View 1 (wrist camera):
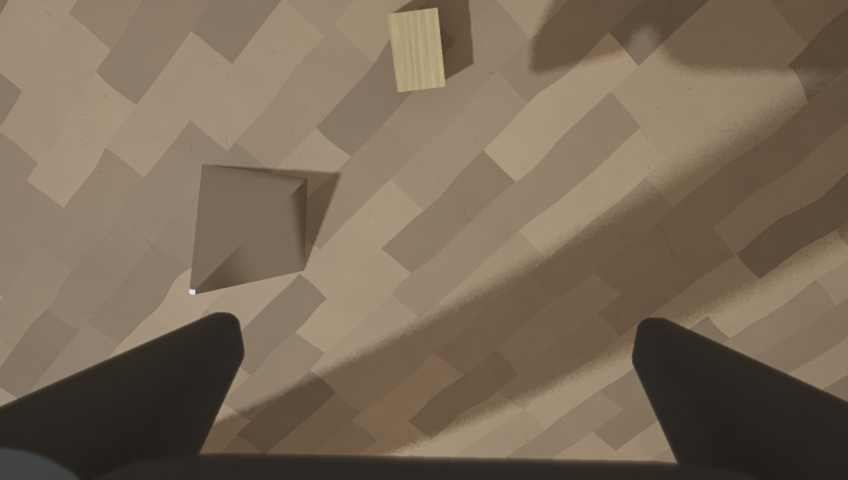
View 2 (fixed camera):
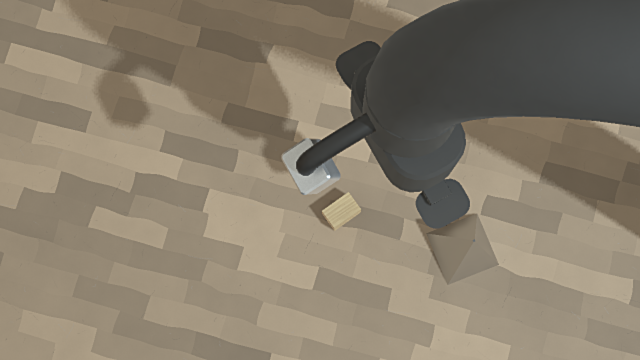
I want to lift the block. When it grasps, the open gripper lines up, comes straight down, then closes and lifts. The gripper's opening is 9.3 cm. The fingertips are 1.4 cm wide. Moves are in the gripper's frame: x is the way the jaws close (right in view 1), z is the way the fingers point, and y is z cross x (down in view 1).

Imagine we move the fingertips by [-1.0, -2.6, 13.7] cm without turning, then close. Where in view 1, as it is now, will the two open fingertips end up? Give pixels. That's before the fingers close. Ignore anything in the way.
[315, 116] and [518, 116]

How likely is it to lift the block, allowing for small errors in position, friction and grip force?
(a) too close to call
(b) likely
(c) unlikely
c

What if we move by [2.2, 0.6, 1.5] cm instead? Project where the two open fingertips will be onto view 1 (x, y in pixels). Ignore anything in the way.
[347, 324] and [696, 328]

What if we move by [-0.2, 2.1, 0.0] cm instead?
[244, 403] and [611, 409]

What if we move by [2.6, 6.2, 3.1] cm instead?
[374, 437] and [649, 442]

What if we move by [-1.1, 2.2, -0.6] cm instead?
[204, 424] and [582, 431]

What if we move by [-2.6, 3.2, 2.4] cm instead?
[201, 378] and [504, 382]

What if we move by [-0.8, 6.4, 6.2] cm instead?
[299, 380] and [533, 383]

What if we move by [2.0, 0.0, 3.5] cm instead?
[349, 269] and [662, 272]

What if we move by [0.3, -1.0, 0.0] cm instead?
[246, 301] and [652, 305]
